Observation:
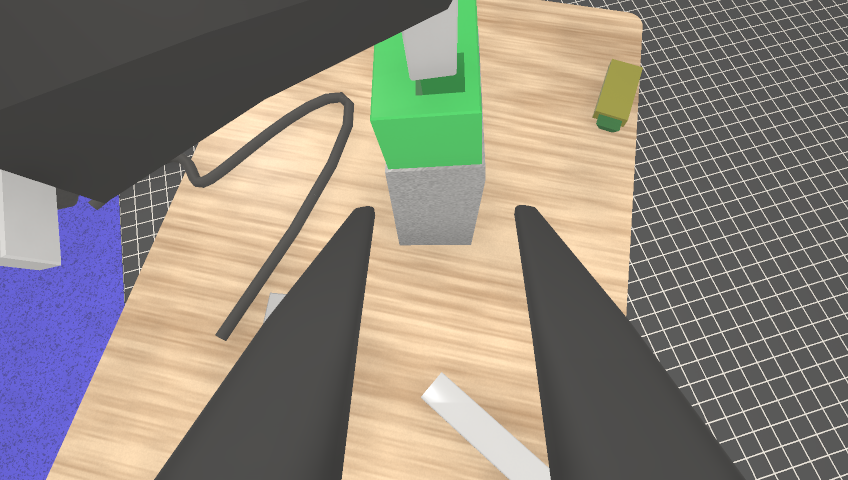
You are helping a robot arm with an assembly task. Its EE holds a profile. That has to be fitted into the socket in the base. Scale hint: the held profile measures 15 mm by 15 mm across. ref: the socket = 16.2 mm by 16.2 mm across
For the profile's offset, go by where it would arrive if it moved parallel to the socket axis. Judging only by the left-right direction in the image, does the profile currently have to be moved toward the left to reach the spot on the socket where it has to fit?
No

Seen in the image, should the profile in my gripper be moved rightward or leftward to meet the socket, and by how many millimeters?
Rightward, 2.2 mm

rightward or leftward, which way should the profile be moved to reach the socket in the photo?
rightward

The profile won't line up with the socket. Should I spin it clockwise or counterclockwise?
Spin it 5° clockwise.

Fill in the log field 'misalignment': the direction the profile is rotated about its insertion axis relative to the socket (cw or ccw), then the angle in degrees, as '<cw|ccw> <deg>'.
ccw 5

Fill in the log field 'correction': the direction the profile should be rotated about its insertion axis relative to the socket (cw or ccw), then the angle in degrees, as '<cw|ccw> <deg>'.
cw 5

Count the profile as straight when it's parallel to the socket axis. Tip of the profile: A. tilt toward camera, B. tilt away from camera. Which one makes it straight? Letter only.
A

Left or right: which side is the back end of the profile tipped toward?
Right

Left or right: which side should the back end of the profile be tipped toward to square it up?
Left

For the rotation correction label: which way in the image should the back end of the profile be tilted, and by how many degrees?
Left, 2°

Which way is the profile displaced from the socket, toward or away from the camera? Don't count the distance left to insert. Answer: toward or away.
away

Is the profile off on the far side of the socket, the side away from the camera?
Yes

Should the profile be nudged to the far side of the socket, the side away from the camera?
No
